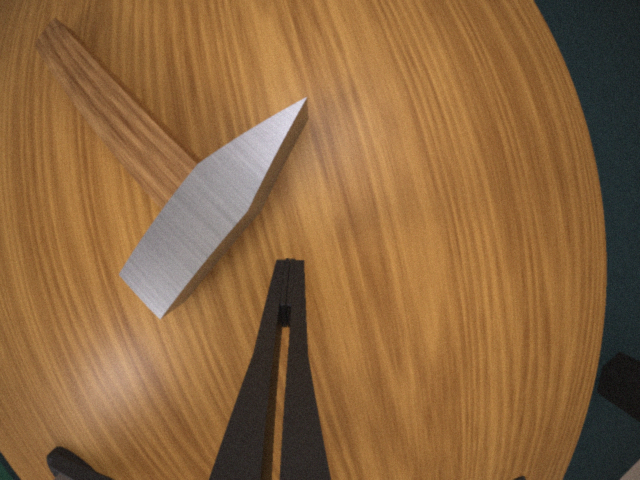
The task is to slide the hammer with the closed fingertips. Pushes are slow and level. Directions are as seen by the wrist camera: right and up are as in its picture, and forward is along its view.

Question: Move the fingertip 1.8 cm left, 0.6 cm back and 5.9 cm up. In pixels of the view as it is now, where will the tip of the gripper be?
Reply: [250, 137]

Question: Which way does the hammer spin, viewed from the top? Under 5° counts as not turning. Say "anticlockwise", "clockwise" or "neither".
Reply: anticlockwise
